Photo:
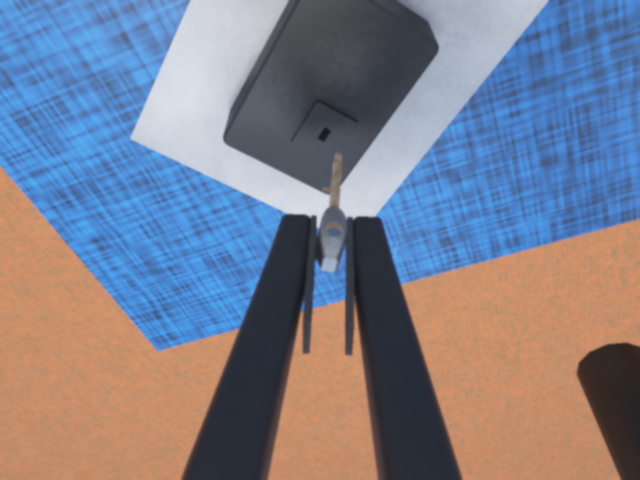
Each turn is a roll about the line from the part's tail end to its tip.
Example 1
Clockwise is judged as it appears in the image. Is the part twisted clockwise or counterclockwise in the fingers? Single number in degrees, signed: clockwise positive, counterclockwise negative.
8
